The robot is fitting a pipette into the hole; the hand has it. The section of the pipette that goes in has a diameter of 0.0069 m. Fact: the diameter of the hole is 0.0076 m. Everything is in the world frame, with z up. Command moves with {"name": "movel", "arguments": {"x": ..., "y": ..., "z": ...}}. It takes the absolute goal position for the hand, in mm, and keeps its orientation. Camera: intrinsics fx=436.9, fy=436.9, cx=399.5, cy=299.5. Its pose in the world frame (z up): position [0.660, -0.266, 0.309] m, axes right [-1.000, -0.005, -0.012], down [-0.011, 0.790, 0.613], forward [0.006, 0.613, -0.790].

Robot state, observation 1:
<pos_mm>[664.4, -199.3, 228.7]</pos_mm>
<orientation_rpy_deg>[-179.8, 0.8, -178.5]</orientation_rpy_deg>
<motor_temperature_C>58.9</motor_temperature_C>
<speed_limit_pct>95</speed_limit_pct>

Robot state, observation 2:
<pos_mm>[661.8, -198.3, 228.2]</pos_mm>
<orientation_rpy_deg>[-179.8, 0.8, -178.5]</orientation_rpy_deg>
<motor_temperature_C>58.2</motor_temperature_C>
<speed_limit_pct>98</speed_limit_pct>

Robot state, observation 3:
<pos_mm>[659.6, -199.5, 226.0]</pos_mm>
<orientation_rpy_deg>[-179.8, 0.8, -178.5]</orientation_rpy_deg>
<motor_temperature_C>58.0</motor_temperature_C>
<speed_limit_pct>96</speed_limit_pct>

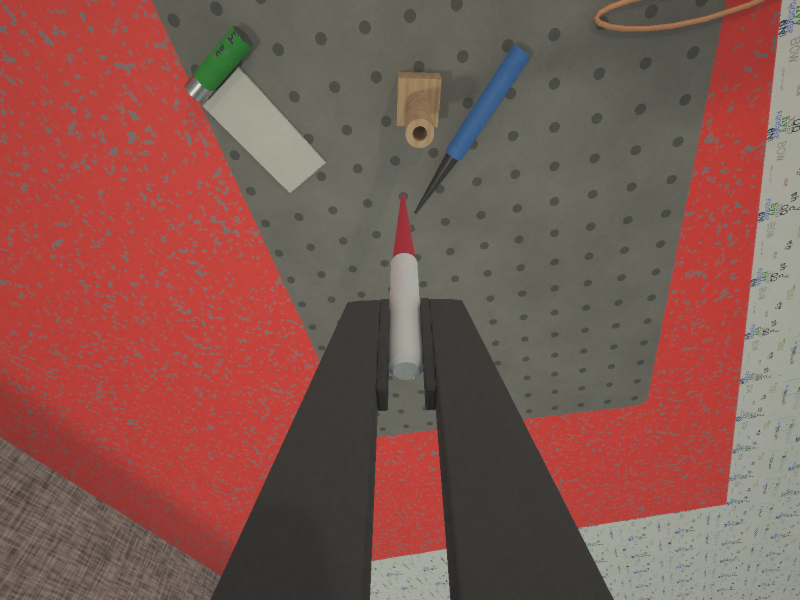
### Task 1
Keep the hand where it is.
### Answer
{"name": "movel", "arguments": {"x": 659.6, "y": -199.5, "z": 226.0}}
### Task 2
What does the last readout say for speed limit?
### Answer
96%
